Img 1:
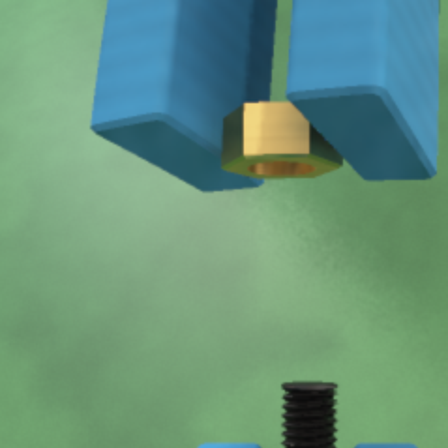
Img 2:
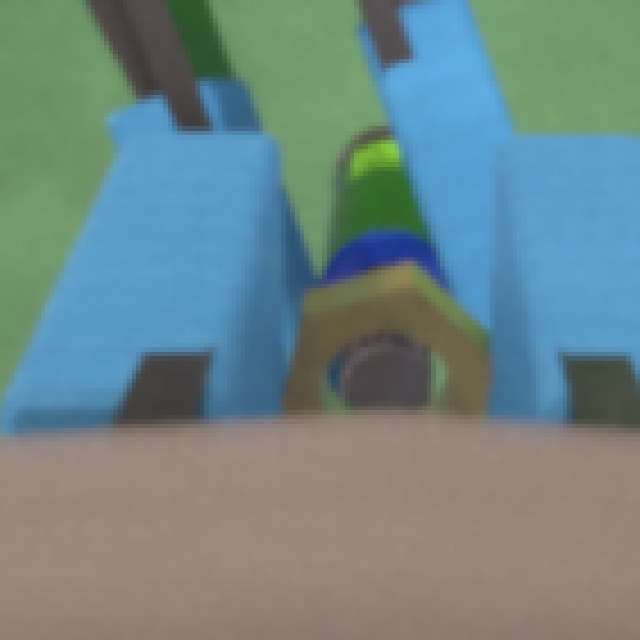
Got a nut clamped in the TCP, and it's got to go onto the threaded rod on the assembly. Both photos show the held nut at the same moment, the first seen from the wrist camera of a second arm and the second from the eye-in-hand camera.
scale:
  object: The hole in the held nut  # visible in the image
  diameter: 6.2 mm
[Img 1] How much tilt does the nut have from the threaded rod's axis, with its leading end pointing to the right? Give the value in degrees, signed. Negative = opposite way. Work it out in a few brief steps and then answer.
Leading end at (281, 168)
10 mm back along its center line: (282, 69)
If it were straight, that would be at (282, 69)
The difference has a component of 0.0 px to the left
At about 10.92 px/mm, that's 0.0 / 10.92 = 0.0 mm
Its back end leans asin(0.0 / 10) = 0° that way
Answer: 0
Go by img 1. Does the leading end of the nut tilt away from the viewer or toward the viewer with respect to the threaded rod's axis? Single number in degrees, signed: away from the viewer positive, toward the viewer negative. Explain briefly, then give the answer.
Leading end at (281, 168)
10 mm back along its center line: (282, 69)
If it were straight, that would be at (282, 69)
The difference has a component of 0.0 px toward the viewer
At about 3.5 px/mm, that's 0.0 / 3.5 = 0.0 mm
Its back end leans asin(0.0 / 10) = 0° that way
Answer: 0
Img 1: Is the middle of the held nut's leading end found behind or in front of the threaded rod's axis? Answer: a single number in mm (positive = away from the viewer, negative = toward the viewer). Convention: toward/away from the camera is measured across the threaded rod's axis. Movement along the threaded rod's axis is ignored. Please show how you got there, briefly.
Img 1: leading end at (281, 168), threaded rod at (309, 383)
Img 2: leading end at (386, 362), threaded rod at (387, 389)
Let g be the gap along the axis, d the offset away from img 1's camera, and s the offset to the right in img 1
s ≈ -2.9 mm
In img 1 it looks 20.0 mm out along the axis: 1.0 g + 0.07 d = 20.0
In img 2 it looks -1.4 mm out along the axis: 0.31 g + 0.89 d + 0.34 s = -1.4
Solving: g = 20.5 mm, d = -7.6 mm
Answer: -7.6
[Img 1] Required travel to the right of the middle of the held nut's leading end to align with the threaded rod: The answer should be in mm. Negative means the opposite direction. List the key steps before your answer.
Leading end at (281, 168), threaded rod at (309, 383)
Gap along the axis ≈ 20.6 mm
Pushed straight on, it lands at (279, 389)
Its miss has a component of 29.7 px to the left
Scale that way ≈ 10.32 px/mm
Offset = 29.7 / 10.32 = 2.9 mm
Answer: 2.9
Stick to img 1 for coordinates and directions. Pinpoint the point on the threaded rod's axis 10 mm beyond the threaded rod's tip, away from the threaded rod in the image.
(310, 285)
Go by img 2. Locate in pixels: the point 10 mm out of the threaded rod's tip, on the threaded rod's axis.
(386, 442)
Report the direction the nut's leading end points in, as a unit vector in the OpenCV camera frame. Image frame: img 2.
[0.01, -0.29, 0.96]
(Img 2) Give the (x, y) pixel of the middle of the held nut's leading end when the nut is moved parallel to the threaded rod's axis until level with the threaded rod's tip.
(387, 265)
